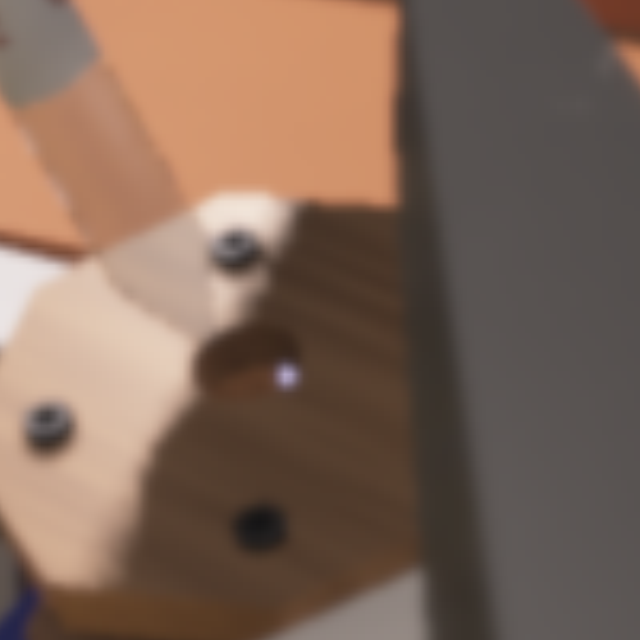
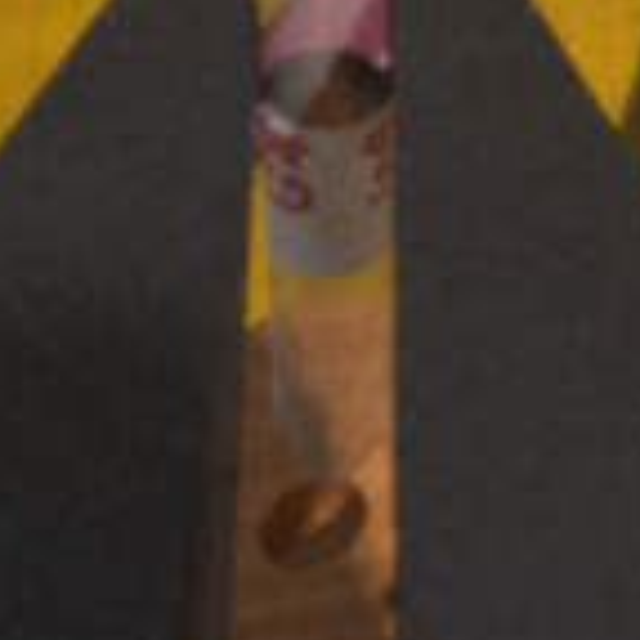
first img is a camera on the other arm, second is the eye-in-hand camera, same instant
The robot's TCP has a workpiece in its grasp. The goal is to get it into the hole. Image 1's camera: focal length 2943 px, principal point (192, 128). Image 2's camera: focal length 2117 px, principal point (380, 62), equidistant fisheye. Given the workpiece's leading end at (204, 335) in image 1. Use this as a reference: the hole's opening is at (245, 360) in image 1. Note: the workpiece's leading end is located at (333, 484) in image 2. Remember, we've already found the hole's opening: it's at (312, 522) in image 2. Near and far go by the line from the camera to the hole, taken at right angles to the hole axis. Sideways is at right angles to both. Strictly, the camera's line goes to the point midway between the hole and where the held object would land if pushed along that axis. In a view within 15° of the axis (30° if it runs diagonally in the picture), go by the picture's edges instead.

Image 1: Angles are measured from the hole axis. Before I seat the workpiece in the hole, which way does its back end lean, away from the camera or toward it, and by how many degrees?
Away from the camera, by 14 degrees.
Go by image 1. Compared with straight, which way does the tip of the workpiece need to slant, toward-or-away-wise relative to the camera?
Away from the camera
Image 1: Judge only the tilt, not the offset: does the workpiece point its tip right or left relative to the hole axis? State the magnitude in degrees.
14 deg right
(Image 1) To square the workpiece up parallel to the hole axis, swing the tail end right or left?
Right
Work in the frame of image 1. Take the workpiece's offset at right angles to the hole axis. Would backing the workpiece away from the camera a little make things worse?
Yes
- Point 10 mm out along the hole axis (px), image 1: (221, 269)
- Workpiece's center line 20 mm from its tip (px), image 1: (87, 136)
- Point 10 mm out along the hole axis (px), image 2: (265, 443)
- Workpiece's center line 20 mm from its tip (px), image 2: (329, 298)
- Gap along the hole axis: 2.6 mm
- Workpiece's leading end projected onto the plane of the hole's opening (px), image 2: (345, 504)
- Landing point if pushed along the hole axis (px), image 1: (210, 358)
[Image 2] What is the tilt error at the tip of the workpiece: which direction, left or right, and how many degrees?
Left, 18°
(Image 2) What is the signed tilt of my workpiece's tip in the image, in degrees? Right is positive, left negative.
-18°
